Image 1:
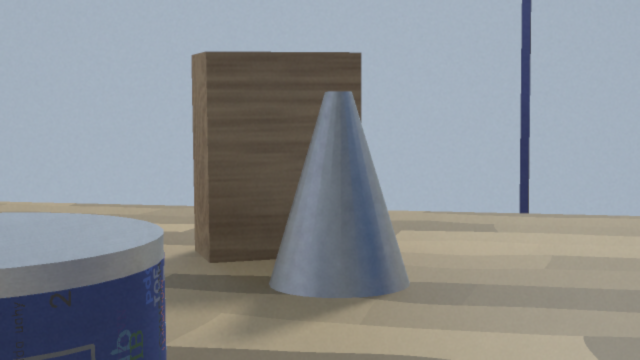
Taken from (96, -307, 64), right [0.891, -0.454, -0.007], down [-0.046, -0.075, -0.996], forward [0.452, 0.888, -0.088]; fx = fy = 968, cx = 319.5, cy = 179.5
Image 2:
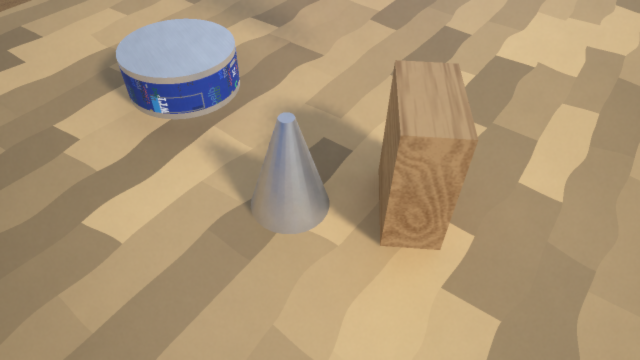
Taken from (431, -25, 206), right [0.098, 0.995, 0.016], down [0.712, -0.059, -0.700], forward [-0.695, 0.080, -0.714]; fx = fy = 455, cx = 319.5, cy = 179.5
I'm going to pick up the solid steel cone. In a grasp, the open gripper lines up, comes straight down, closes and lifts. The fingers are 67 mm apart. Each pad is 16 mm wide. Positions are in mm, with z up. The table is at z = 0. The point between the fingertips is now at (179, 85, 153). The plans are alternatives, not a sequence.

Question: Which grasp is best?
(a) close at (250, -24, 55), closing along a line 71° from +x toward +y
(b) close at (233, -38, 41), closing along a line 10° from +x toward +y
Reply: (a)
